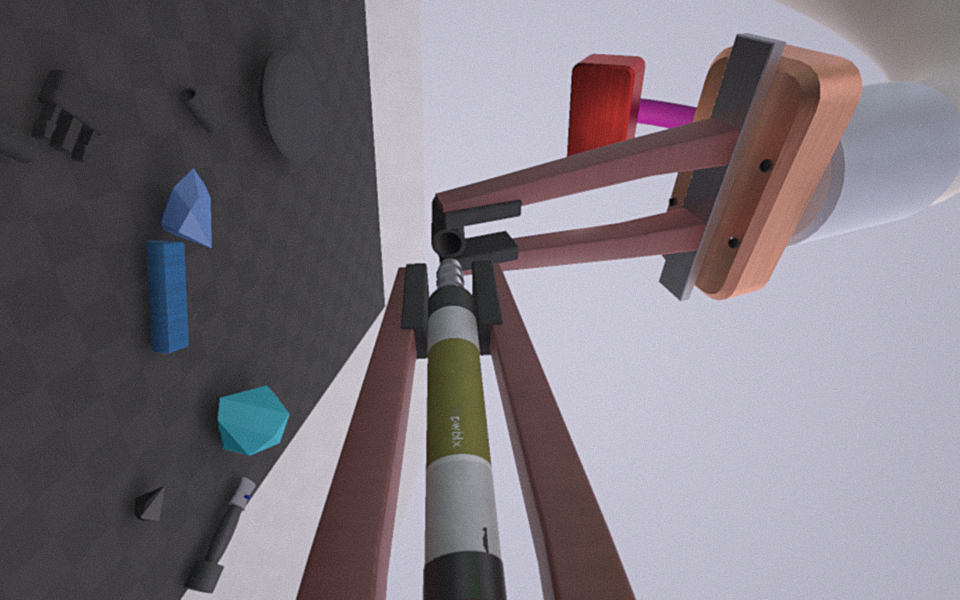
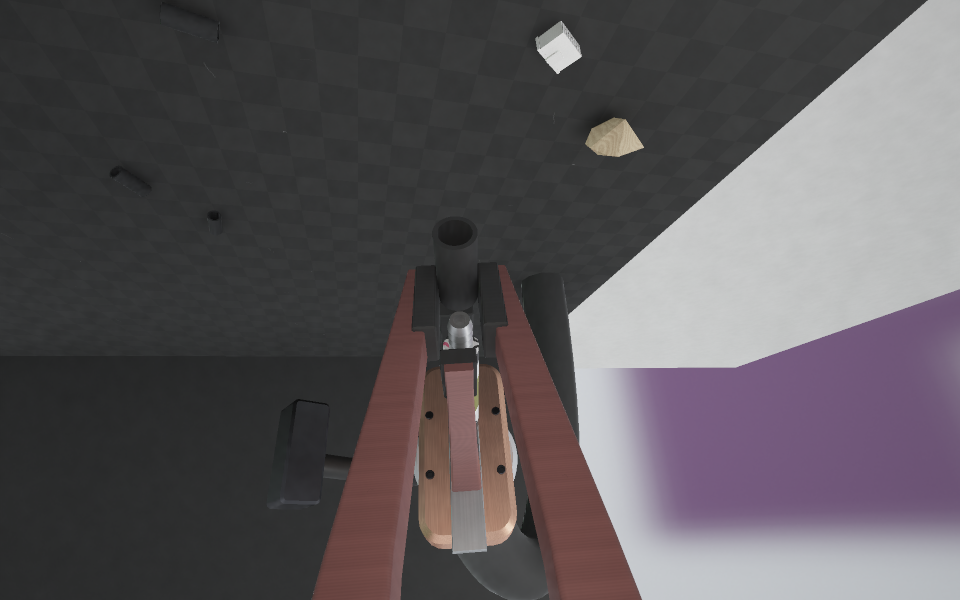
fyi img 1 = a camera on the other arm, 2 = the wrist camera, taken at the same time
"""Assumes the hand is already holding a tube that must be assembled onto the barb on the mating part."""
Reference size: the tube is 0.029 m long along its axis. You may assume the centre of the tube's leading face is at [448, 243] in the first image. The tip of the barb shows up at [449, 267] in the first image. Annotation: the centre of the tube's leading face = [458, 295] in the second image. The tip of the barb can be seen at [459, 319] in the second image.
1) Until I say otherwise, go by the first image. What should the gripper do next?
It's lined up and straight, so push it straight on.
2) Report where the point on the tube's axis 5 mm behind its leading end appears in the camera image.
[448, 236]
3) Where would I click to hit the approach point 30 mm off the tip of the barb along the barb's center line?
[447, 221]
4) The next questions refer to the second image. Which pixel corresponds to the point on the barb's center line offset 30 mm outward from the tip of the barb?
[456, 263]
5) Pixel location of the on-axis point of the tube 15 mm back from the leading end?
[456, 265]
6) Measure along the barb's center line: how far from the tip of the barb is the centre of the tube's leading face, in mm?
14 mm
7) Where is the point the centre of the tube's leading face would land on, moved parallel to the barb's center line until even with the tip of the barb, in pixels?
[459, 319]
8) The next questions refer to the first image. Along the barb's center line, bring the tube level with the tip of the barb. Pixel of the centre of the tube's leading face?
[449, 267]
